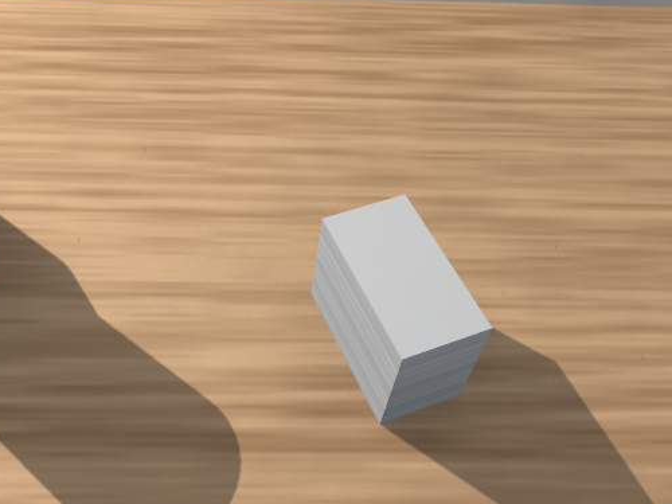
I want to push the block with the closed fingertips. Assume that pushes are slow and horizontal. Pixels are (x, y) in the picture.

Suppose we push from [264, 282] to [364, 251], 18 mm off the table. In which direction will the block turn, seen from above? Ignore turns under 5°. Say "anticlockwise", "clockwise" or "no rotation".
clockwise
